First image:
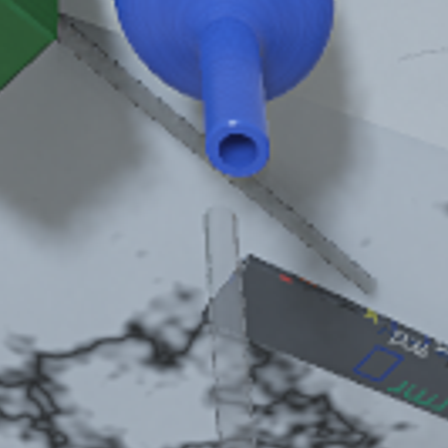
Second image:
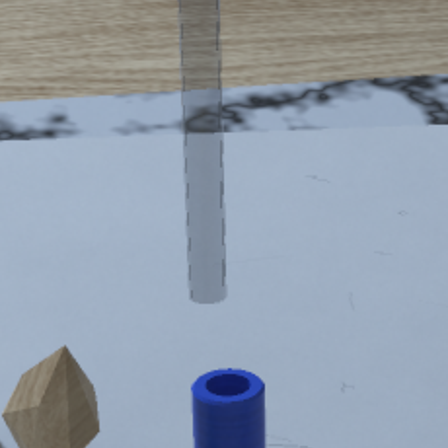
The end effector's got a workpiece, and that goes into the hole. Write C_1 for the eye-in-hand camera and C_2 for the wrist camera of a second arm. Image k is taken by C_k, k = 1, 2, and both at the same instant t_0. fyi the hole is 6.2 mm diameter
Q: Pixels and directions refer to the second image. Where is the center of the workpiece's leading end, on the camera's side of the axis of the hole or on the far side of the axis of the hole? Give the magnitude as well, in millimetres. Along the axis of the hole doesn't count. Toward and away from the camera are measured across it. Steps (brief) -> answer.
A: The second image: tip at (207, 295), hole at (228, 384)
The first image: tip at (220, 218), hole at (238, 150)
Let g be the gap along the axis, d the offset away from the second image's camera, and s the offset to the right in the second image
s ≈ -2.3 mm
In the second image it looks 11.5 mm out along the axis: 0.87 g + 0.49 d = 11.5
In the first image it looks 9.6 mm out along the axis: 0.55 g - 0.74 d + 0.38 s = 9.6
Solving: g = 14.9 mm, d = -3.1 mm
Final answer: camera's side, 3.1 mm
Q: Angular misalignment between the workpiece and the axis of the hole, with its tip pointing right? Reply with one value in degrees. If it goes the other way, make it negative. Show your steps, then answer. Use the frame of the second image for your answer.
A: Tip at (207, 295)
30 mm back along its center line: (200, 67)
If it were straight, that would be at (199, 68)
The difference has a component of 0.9 px right
At about 8.4 px/mm, that's 0.9 / 8.4 = 0.1 mm
Its tail end leans asin(0.1 / 30) = 0° that way
Final answer: 0
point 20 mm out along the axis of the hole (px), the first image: (244, 230)
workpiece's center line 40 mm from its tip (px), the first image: (233, 405)
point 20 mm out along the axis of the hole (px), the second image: (224, 249)
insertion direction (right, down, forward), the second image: [0.04, 0.83, 0.55]
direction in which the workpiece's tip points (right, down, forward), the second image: [0.03, 0.84, 0.55]
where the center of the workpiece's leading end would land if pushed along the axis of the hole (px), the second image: (211, 396)
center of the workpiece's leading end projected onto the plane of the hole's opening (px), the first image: (216, 160)
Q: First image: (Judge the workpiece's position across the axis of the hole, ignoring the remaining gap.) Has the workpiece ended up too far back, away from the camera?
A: Yes
